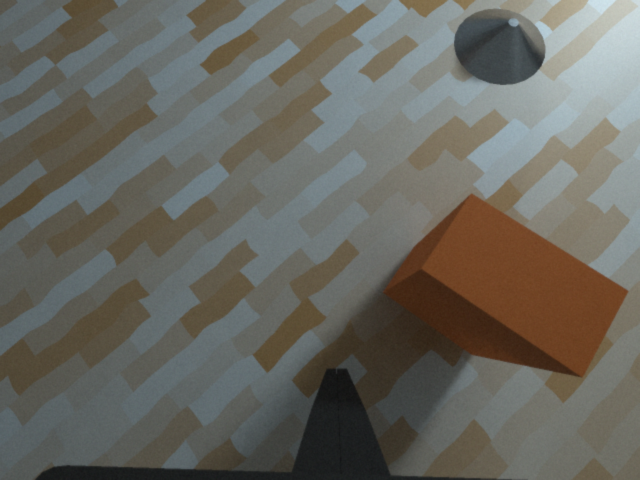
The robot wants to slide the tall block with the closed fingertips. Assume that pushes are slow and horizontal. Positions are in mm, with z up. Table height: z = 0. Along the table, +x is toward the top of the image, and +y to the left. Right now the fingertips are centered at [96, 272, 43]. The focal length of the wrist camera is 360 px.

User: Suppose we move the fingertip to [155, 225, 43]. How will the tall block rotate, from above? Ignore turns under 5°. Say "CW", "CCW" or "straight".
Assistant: CW

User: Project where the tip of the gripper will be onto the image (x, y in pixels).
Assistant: [428, 251]

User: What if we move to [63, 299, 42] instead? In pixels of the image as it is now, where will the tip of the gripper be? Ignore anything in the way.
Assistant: [276, 453]

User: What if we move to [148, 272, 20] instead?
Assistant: [334, 271]
